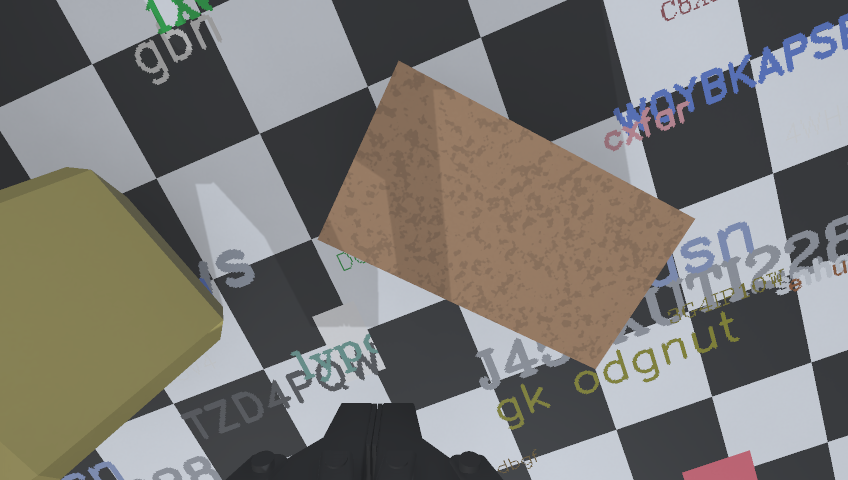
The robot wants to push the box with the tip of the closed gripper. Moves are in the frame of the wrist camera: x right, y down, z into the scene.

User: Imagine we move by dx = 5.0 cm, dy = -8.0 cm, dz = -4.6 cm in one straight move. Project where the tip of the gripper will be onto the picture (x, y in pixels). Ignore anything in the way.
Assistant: [659, 58]

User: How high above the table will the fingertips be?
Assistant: 4.2 cm

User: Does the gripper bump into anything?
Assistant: Yes
